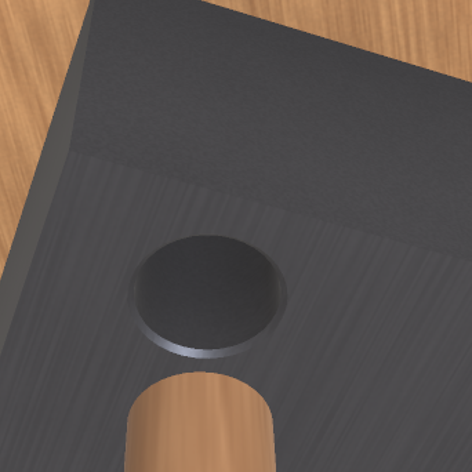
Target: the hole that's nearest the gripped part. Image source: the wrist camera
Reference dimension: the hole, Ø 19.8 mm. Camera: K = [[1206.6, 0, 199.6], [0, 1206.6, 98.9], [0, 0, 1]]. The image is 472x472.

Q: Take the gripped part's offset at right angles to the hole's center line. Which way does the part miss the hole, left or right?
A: left

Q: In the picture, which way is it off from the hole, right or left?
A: left
